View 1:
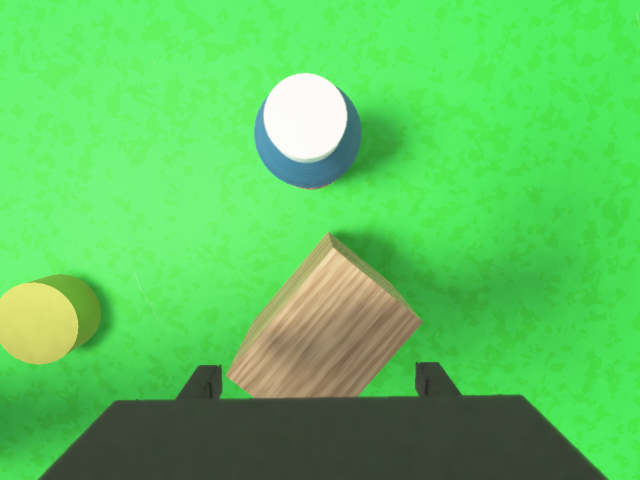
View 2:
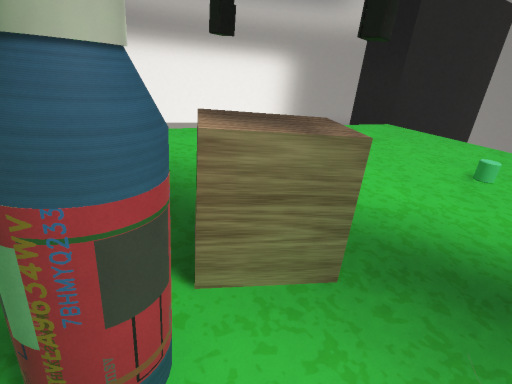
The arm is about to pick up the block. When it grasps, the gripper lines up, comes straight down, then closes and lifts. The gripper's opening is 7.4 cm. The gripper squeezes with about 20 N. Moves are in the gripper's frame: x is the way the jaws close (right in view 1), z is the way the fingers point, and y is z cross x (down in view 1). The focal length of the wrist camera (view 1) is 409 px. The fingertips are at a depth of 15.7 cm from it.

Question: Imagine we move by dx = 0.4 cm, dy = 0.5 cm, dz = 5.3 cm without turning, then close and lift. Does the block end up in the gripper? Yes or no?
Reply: No
